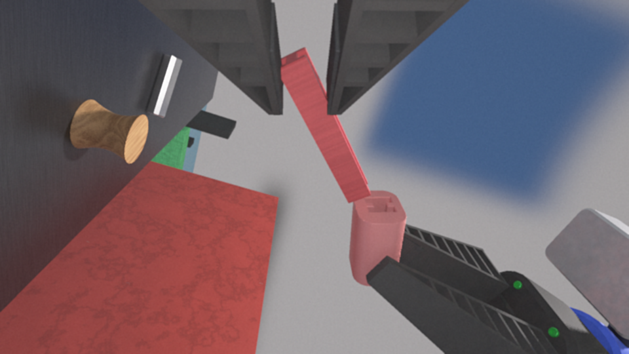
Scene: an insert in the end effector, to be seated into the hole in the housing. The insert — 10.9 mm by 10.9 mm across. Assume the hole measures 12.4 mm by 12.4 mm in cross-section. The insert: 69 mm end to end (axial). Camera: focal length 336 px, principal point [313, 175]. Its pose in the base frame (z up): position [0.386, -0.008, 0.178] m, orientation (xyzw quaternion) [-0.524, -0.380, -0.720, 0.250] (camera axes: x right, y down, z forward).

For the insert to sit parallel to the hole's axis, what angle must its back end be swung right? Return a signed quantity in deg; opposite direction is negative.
22.1
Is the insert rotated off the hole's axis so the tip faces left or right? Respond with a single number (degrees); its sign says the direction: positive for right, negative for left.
22.1
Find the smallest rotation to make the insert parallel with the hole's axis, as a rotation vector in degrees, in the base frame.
[7, 24, -10]
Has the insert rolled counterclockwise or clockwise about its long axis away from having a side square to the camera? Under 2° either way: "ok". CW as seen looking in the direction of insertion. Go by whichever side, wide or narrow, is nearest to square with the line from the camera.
clockwise
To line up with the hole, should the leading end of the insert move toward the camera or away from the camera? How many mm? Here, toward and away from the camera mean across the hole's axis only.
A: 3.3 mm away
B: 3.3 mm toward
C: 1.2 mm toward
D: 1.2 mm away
A
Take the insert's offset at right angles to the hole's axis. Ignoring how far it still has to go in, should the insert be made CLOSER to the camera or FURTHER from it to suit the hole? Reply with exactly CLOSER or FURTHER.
FURTHER
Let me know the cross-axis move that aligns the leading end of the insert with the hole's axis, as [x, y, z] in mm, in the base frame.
[-3.4, 1.6, 10.6]
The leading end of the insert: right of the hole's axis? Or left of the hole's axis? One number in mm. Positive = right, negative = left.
-10.7
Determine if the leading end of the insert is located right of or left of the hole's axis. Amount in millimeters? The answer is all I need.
10.7 mm left
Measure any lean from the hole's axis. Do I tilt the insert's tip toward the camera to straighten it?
Yes.
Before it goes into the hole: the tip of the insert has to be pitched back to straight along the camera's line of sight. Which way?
Toward the lens
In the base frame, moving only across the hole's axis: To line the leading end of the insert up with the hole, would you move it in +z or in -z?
+z
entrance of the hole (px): [380, 204]
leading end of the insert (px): [358, 192]
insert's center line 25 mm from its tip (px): [338, 152]
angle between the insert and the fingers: 42.7°
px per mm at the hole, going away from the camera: 1.1
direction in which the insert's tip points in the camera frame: [0.41, 0.70, 0.58]
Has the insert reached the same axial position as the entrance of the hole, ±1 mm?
no
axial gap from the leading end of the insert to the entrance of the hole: 7.3 mm
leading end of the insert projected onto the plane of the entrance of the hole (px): [357, 205]
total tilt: 27.1°
